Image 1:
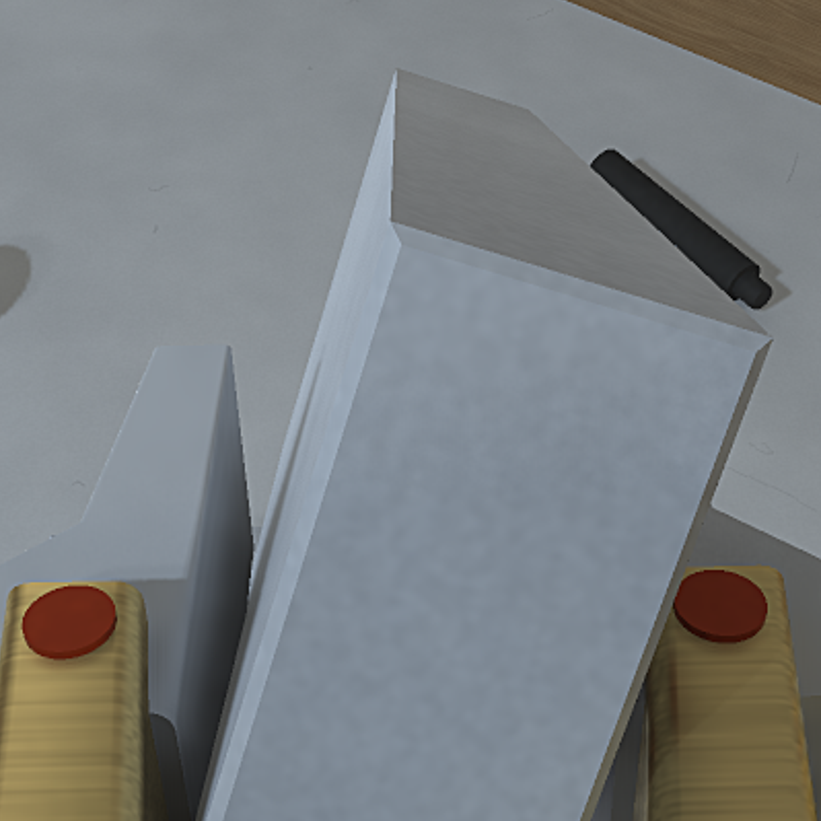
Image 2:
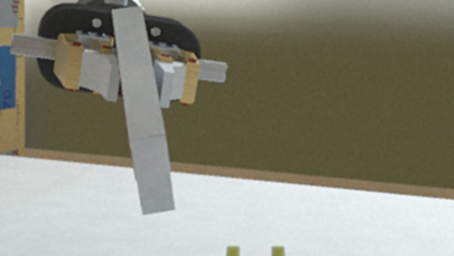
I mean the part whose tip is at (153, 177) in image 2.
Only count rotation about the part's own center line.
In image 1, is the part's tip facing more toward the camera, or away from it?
Away

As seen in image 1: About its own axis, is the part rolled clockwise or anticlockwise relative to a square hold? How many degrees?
19 degrees clockwise

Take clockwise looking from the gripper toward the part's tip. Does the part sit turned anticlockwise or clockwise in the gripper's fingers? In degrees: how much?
19 degrees clockwise
